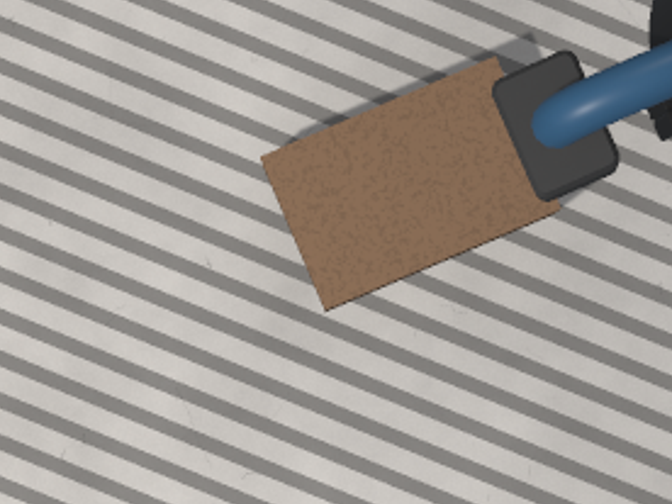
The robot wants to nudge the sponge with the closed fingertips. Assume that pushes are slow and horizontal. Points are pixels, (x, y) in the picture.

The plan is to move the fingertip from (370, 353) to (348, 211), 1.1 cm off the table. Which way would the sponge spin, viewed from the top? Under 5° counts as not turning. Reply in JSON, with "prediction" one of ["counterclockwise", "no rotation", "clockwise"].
{"prediction": "clockwise"}
